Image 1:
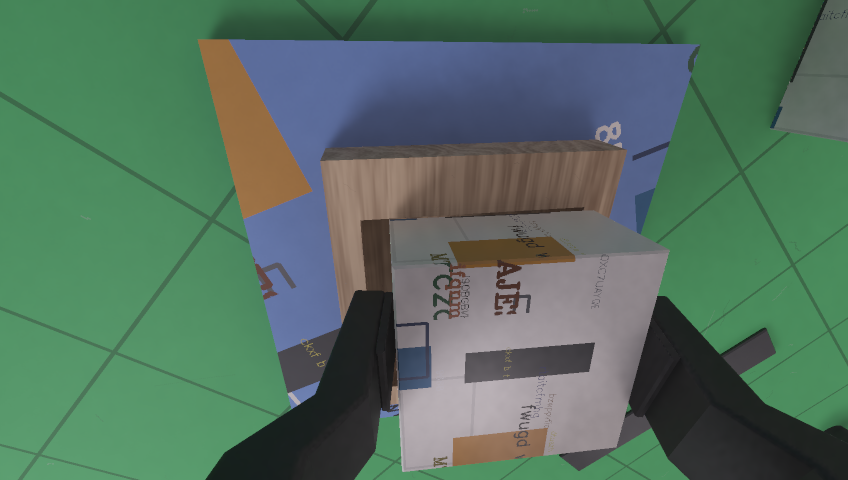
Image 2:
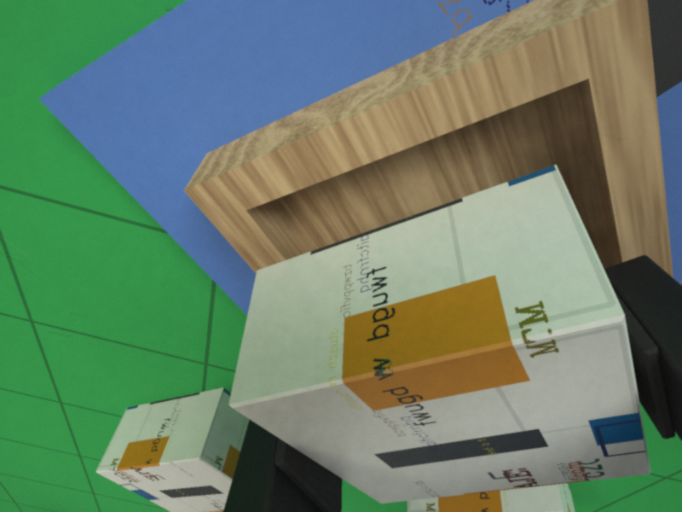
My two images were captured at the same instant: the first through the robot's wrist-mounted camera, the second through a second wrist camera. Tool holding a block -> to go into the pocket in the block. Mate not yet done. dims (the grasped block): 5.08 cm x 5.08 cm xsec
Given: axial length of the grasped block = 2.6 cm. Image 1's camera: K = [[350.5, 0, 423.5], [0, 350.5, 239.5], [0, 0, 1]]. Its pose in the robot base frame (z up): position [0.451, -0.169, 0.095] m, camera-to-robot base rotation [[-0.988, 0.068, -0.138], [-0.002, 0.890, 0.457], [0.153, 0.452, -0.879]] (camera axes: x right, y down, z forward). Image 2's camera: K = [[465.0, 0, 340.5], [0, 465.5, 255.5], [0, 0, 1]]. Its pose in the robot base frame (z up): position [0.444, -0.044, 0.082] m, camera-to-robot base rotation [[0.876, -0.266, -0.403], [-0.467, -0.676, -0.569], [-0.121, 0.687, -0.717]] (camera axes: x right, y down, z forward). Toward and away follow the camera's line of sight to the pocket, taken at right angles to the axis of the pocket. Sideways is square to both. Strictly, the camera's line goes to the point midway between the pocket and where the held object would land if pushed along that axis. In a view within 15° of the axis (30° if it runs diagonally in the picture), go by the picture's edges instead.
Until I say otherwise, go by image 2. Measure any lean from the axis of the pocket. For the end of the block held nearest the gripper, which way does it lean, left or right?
right
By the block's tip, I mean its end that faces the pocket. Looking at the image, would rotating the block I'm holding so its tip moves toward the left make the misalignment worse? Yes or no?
Yes
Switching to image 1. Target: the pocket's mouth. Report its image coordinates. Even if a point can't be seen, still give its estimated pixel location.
(470, 306)
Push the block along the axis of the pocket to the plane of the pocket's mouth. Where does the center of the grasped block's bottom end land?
(482, 294)
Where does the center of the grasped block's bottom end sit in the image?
(487, 304)
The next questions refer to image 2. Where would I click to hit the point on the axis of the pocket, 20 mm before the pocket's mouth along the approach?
(456, 362)
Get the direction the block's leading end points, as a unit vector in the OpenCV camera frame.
[0.04, -0.74, 0.68]
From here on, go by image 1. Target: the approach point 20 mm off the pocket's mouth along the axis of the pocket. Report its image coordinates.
(493, 358)
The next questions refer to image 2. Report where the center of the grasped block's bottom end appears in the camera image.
(441, 308)
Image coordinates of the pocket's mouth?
(450, 274)
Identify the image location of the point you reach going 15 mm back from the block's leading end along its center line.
(451, 379)
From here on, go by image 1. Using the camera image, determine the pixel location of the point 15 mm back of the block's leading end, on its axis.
(505, 338)
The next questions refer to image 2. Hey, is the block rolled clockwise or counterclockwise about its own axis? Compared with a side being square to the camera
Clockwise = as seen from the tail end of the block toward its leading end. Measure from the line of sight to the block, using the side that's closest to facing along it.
Counterclockwise
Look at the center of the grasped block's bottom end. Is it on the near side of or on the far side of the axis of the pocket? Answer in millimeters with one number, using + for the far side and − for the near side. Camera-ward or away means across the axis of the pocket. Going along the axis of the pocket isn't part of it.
4.7
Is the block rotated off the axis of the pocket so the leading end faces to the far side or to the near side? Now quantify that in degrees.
Near side, 4 deg
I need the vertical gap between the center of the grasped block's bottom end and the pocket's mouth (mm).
4.5 mm
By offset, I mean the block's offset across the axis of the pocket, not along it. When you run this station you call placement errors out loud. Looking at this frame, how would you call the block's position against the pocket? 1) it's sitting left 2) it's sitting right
1
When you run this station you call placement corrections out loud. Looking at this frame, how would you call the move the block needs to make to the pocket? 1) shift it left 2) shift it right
2
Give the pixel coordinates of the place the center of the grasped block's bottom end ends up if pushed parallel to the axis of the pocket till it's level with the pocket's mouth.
(440, 291)
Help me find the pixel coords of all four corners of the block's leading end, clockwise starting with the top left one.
(257, 268), (555, 162), (600, 342), (378, 389)
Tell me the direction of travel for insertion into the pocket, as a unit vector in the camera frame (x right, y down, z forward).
[0.12, -0.69, 0.72]
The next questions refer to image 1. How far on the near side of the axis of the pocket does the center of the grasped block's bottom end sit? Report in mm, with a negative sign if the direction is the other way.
2.1
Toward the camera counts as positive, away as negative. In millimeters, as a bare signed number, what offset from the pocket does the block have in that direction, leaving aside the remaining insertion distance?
2.1
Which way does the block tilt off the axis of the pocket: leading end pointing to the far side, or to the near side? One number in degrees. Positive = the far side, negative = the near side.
6
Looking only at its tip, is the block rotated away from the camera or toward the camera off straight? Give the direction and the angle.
Away from the camera, 6°
